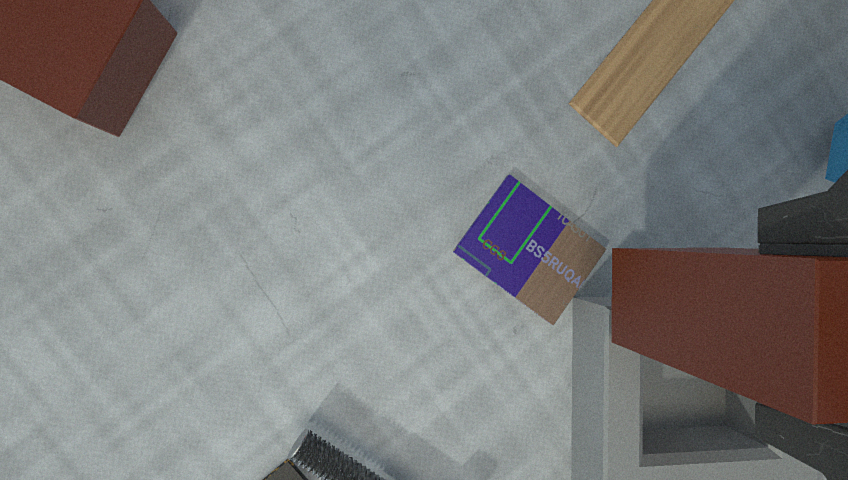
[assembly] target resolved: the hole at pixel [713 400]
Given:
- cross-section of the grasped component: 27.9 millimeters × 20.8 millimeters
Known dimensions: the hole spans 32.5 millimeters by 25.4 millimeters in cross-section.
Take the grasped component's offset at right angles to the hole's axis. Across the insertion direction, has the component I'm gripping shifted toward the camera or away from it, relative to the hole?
It has shifted toward the camera.
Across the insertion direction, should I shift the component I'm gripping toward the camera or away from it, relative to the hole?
I should shift it away from the camera.
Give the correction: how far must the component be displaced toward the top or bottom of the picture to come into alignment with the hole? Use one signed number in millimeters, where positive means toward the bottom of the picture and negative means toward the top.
+20 mm
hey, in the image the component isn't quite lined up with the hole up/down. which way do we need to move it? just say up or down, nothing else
down
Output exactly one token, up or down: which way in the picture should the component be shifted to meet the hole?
down
